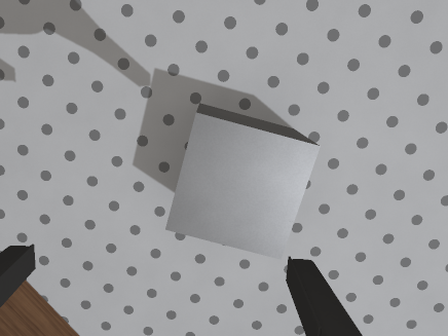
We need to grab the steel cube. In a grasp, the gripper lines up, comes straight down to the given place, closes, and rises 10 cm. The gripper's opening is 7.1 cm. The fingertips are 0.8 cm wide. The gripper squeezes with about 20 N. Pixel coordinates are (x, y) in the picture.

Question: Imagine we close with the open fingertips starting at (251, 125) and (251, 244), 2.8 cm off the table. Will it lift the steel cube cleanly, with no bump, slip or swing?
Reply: No
